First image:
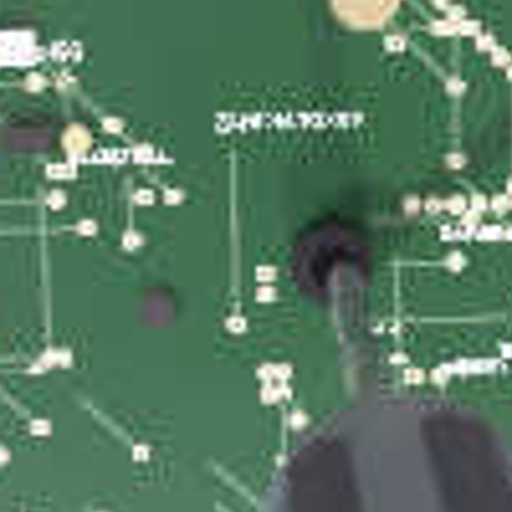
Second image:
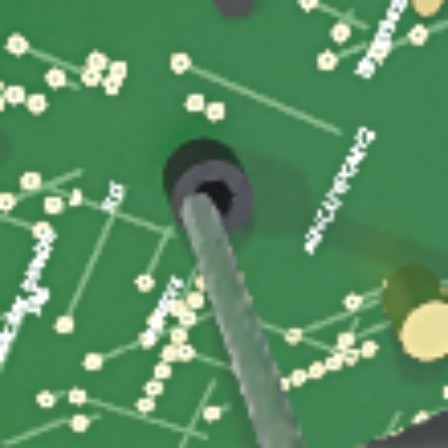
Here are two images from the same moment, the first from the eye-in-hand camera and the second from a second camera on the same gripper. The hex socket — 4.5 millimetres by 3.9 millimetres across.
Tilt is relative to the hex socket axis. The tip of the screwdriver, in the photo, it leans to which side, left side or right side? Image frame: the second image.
right
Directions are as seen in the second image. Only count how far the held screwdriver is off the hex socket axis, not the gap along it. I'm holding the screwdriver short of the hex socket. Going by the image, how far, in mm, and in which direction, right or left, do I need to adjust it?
1.8 mm, right
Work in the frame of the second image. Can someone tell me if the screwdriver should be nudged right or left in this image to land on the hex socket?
It should be nudged right.
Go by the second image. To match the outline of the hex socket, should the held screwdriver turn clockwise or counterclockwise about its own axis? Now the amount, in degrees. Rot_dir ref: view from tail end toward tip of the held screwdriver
Unclear from this view: somewhere between 10 deg clockwise and 19 deg counterclockwise. A closer look or another angle would help.
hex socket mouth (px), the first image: x=332, y=266
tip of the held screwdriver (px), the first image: x=344, y=279
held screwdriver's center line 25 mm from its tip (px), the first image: x=359, y=344
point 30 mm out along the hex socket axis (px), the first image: x=338, y=339
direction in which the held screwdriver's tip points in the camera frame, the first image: [-0.10, -0.34, 0.93]
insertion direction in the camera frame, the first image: [-0.07, -0.33, 0.94]
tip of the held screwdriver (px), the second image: x=197, y=207
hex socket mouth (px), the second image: x=213, y=200
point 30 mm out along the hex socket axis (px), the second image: x=279, y=346
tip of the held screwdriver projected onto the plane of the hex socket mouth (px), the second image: x=197, y=207
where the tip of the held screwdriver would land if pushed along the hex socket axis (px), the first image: x=344, y=278
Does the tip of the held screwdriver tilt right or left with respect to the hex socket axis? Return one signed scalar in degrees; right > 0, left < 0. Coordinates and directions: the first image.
-2
